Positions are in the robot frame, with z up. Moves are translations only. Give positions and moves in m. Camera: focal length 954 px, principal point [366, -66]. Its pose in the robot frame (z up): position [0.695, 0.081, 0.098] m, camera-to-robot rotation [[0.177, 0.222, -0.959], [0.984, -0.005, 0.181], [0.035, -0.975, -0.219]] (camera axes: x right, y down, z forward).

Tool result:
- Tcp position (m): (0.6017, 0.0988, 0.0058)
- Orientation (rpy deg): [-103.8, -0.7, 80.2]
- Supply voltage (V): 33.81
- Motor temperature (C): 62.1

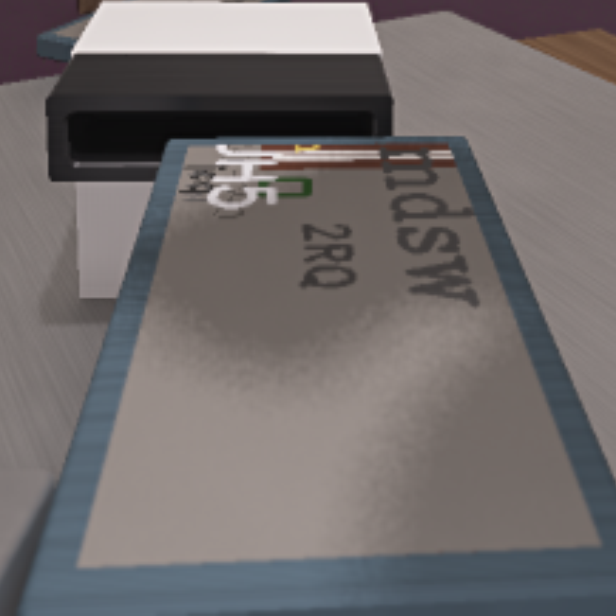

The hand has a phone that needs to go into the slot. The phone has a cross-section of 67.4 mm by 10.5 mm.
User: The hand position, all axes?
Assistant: (0.6017, 0.0988, 0.0058)
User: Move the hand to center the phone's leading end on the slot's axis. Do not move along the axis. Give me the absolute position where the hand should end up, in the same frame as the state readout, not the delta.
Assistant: (0.5998, 0.0772, 0.0085)
